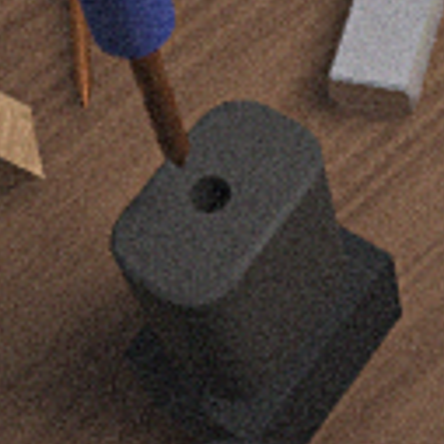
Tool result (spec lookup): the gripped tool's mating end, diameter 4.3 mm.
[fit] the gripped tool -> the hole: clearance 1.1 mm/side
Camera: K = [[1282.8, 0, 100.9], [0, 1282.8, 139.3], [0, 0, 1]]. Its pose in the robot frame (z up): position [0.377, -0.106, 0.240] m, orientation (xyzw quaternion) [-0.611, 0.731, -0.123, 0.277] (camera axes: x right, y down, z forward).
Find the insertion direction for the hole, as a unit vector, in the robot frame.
[0.00, 0.00, -1.00]
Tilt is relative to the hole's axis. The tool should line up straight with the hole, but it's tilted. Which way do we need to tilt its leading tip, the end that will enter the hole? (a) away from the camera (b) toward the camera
b
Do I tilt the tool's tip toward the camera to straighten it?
Yes.
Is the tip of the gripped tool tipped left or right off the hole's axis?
left
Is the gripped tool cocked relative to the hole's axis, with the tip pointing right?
no
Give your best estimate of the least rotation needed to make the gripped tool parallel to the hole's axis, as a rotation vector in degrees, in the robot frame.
[-2, 3, 0]
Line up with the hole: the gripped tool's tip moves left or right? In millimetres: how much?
right, 2 mm
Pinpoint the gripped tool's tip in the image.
(182, 167)
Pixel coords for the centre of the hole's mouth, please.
(210, 194)
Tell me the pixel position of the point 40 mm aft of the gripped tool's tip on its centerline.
(131, 17)
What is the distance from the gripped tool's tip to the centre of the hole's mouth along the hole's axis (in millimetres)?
9 mm
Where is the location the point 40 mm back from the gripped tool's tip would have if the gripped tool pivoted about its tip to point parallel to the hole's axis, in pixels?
(117, 7)
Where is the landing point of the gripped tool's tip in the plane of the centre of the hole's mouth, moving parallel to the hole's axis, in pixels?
(194, 196)
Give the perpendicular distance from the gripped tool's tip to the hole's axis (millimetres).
3 mm
